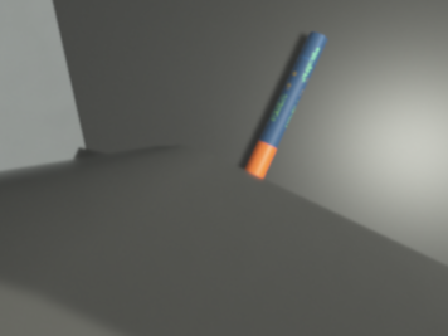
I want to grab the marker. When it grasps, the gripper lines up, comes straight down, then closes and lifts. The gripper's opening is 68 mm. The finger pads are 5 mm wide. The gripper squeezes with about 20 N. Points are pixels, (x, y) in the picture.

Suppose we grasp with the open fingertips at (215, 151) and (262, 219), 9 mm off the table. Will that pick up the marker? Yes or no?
No
